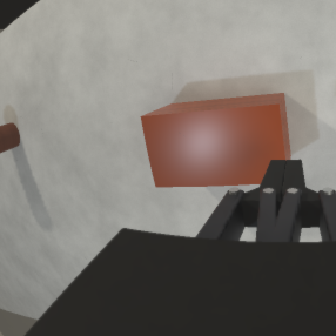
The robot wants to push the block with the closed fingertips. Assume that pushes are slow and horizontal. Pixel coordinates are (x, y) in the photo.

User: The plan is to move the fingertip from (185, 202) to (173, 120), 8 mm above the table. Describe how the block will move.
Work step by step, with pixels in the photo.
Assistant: In the photo, it goes mostly up.
The center of mass is at (221, 138). Projected to the push's height, it's at (227, 131).
The push's line passes left of the center of mass.
Pushing up, left of the center of mass, turns it clockwise.
Answer: It slides, and turns clockwise by about 40° (seen from above).
